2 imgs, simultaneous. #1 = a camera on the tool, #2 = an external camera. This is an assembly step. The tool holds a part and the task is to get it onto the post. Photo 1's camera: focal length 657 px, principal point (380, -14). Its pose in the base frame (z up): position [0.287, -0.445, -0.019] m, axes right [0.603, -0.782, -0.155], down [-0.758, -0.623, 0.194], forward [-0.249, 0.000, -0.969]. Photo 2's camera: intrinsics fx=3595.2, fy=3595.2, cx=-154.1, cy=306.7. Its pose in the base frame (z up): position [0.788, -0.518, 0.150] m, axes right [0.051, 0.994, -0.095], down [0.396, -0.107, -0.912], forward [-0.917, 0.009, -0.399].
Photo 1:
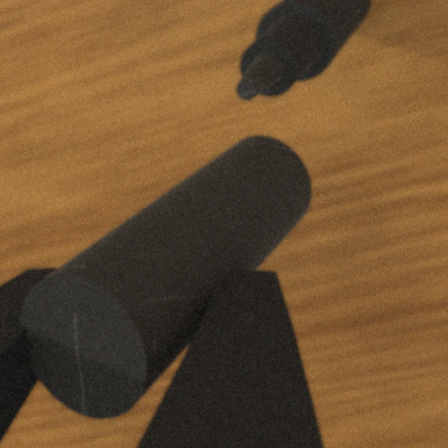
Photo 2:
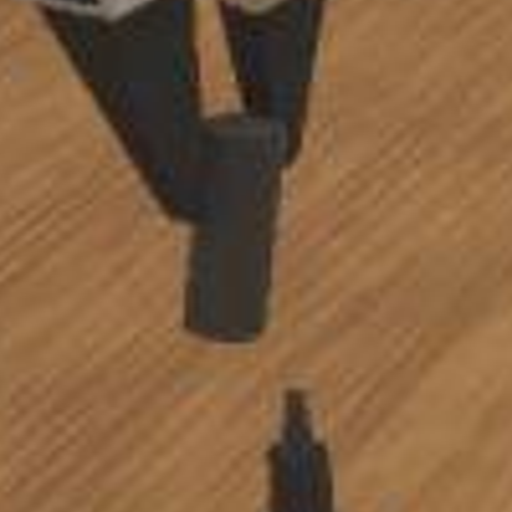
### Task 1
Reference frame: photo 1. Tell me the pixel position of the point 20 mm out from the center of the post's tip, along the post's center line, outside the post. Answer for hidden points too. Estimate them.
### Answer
(192, 143)
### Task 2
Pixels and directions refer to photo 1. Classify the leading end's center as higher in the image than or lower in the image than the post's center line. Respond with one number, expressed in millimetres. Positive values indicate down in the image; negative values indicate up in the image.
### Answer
9.1
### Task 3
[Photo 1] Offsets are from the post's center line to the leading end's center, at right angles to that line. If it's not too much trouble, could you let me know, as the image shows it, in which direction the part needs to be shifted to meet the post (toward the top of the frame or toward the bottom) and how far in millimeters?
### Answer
Toward the top of the frame, 9.1 mm
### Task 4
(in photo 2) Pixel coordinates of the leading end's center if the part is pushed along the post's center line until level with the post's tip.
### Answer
(227, 393)
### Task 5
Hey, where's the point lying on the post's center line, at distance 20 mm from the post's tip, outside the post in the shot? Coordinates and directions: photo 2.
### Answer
(289, 285)
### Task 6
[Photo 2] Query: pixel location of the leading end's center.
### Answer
(223, 328)
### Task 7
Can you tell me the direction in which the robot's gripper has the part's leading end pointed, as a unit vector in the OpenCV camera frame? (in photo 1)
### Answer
[0.31, -0.14, 0.94]
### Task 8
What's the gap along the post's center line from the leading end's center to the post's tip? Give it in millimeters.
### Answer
12.1 mm
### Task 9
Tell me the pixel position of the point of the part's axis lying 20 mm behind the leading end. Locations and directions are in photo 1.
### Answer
(184, 255)
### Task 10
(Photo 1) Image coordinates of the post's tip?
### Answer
(246, 90)
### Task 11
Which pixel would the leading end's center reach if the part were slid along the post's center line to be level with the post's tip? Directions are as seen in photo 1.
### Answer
(291, 146)
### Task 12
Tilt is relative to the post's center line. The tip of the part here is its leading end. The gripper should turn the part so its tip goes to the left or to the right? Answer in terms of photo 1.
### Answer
So the tip goes to the left.
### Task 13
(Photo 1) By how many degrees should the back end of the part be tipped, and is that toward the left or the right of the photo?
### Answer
9°, toward the right.
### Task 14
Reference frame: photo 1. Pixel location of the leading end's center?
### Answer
(266, 182)
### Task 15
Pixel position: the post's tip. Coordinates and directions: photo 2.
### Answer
(295, 392)
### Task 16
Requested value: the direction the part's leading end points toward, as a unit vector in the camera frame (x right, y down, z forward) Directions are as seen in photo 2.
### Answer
[-0.06, 0.94, 0.34]
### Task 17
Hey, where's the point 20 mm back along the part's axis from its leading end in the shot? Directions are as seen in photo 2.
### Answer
(235, 216)
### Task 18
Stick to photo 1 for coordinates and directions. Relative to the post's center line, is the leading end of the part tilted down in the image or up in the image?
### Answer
down
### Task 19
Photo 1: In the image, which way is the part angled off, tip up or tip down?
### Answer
Tip down
